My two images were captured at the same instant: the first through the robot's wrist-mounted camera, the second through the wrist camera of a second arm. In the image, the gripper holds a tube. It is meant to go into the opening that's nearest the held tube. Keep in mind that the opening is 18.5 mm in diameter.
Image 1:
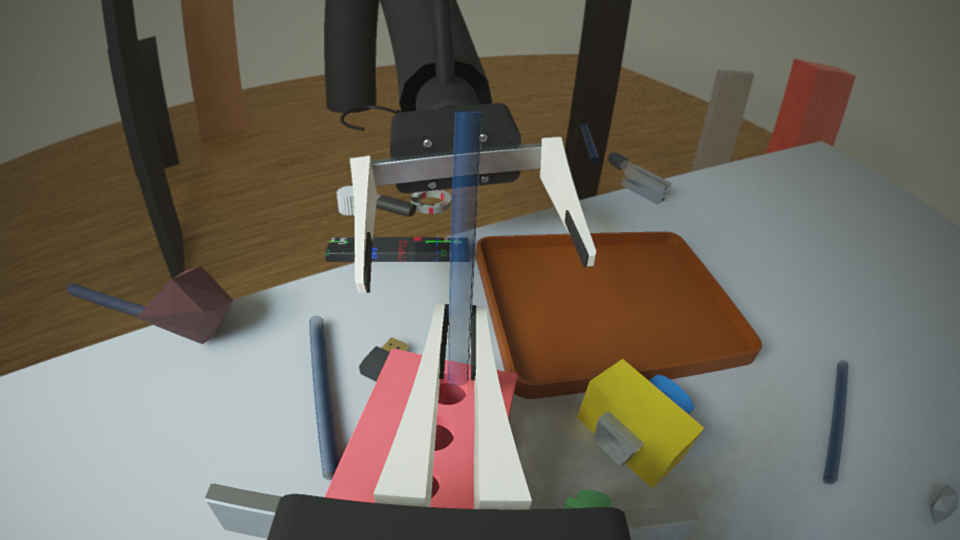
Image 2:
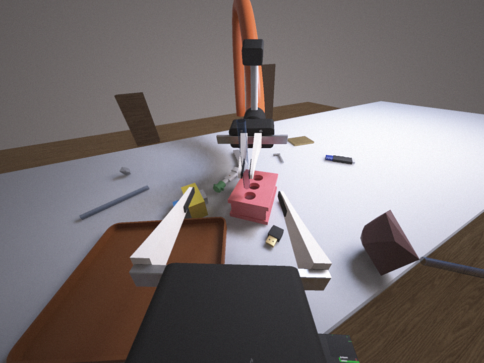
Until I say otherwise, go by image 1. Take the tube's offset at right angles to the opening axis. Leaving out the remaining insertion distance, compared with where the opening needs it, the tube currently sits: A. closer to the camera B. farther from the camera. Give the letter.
A

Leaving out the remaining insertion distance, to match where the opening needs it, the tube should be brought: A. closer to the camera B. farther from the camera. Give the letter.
B

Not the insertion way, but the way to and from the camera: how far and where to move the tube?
4.9 mm farther from the camera

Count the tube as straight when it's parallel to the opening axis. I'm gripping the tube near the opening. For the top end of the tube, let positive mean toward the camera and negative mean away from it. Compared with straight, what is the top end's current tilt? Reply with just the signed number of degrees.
-15

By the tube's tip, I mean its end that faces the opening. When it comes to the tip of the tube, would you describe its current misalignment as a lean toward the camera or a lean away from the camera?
Toward

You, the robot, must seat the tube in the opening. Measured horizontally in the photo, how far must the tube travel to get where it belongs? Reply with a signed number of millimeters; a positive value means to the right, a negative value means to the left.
-4.5 mm
